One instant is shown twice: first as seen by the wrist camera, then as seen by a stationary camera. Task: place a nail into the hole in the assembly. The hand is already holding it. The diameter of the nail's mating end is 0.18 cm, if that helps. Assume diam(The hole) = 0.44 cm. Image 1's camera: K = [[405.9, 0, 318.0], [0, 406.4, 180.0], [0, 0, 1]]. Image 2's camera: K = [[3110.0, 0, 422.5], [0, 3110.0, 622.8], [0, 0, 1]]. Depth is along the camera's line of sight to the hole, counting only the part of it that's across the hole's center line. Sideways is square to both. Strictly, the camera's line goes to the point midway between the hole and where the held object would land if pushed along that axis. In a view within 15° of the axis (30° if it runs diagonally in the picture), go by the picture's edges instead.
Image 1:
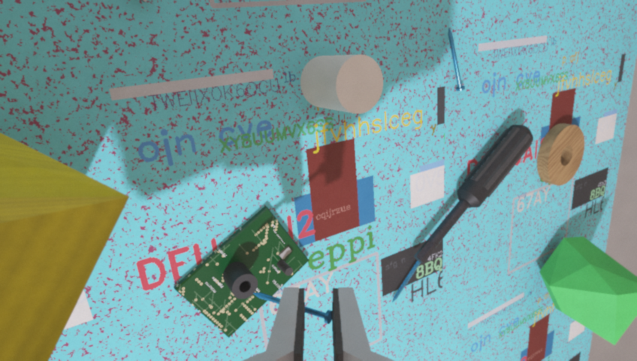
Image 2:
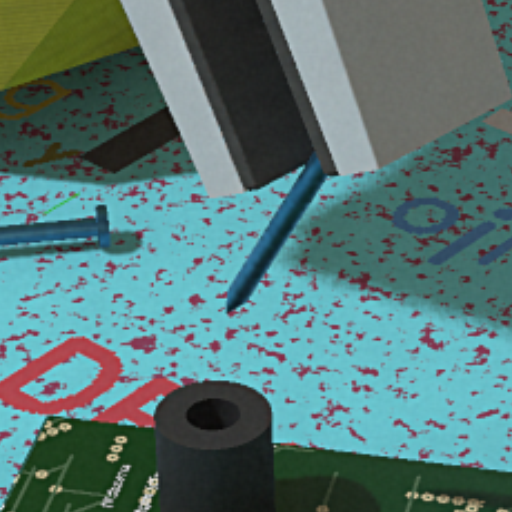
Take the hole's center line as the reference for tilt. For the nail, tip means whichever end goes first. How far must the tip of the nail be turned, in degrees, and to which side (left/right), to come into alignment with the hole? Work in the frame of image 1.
27 degrees, right
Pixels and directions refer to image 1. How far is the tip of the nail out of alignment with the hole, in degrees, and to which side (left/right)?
27 degrees, left
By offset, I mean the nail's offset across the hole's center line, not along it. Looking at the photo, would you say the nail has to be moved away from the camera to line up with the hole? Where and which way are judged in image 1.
Yes
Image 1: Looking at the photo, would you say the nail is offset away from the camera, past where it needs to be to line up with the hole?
No
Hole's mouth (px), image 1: (245, 286)
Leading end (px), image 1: (253, 293)
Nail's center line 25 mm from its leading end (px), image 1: (319, 314)
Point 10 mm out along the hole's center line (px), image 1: (255, 300)
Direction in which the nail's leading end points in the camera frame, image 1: [-0.88, -0.12, 0.47]
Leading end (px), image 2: (227, 312)
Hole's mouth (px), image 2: (213, 414)
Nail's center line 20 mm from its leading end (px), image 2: (315, 172)
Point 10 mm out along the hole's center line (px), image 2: (207, 309)
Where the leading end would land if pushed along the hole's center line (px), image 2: (231, 402)
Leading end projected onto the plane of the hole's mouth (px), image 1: (244, 281)
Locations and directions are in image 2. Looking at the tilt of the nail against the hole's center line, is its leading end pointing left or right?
Left
